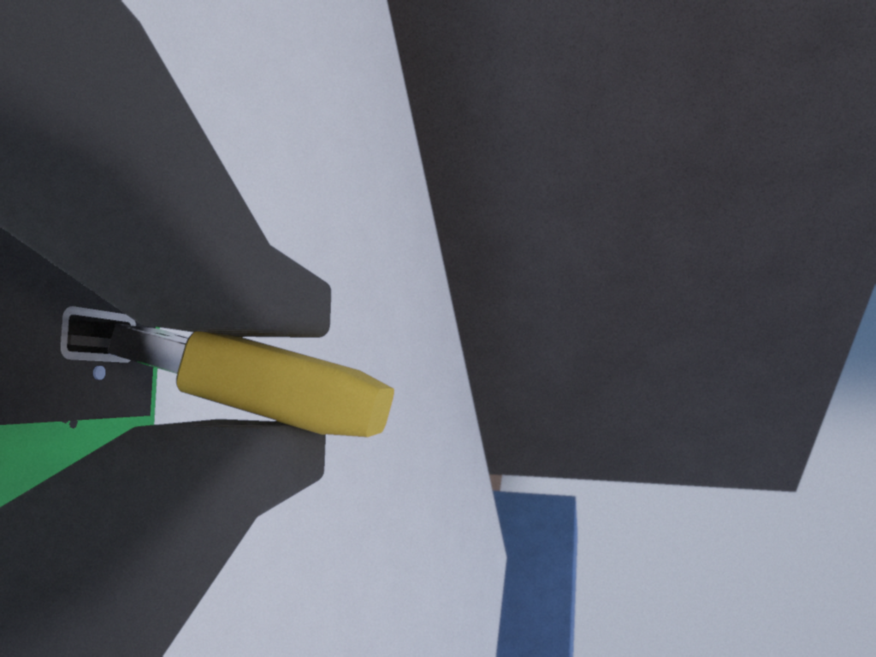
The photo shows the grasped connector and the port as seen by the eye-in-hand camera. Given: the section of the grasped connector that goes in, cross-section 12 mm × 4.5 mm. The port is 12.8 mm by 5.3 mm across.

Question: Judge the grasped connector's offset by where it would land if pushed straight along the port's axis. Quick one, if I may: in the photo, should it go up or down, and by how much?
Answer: Up, 0.6 mm
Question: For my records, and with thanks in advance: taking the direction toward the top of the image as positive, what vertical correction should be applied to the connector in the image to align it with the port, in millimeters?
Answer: +0.6 mm
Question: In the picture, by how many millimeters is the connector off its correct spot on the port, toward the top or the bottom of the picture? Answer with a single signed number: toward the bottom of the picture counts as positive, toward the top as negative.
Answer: +0.6 mm
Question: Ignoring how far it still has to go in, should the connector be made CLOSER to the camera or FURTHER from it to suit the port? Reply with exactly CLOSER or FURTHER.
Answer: CLOSER
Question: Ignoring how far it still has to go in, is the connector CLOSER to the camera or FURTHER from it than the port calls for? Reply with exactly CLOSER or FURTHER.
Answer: FURTHER
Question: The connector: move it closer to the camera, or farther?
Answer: Closer
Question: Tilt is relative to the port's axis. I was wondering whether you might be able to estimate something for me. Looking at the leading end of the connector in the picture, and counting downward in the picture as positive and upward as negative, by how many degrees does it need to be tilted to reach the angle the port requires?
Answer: +14°
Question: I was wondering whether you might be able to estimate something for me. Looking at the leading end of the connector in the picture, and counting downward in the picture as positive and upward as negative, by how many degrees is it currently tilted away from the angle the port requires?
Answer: -14°
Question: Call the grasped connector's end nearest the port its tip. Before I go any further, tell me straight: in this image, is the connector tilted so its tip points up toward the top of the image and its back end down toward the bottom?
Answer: Yes
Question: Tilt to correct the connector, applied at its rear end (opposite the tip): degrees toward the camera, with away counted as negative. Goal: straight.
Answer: 4°
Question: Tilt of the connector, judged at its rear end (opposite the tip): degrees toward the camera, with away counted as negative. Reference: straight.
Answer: -4°
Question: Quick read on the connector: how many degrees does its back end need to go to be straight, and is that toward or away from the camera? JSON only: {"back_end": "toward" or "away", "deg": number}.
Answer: {"back_end": "toward", "deg": 4}
